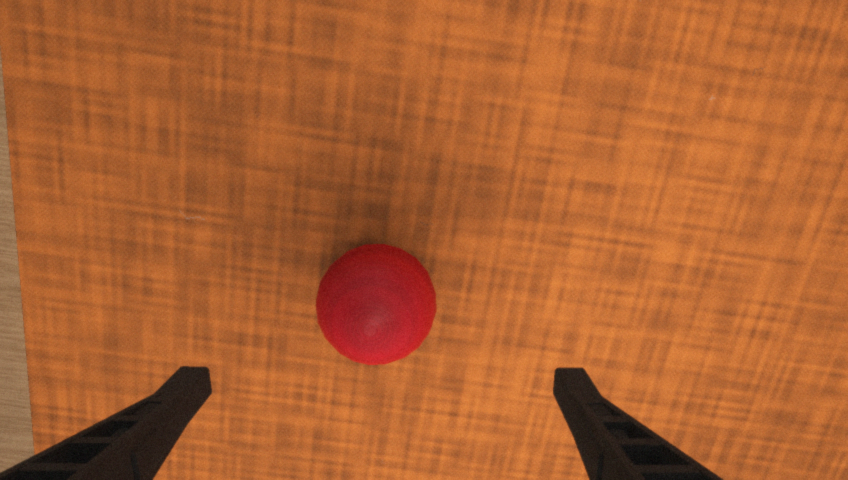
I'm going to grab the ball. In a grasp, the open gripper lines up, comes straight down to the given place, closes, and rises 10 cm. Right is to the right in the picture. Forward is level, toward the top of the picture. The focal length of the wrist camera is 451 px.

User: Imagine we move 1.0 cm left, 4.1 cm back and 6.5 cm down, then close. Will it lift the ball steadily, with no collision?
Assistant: No.
